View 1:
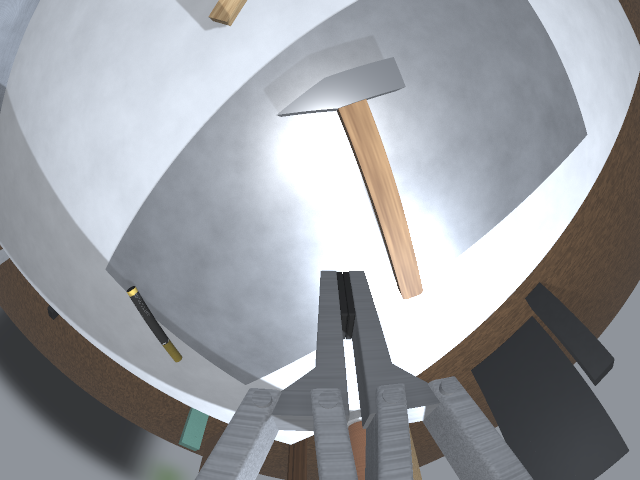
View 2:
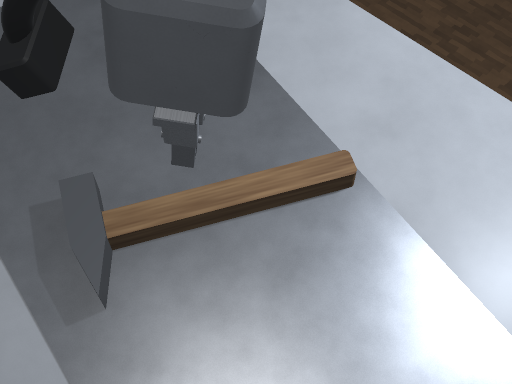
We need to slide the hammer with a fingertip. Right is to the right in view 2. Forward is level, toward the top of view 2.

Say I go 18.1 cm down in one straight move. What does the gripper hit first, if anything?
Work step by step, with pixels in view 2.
Path of the gripper's tip: [184, 154] to [205, 278]
Height above the table: 16.1 cm to -2.0 cm
After 16.2 cm, a finger hits the table at [211, 272].
Answer: The table
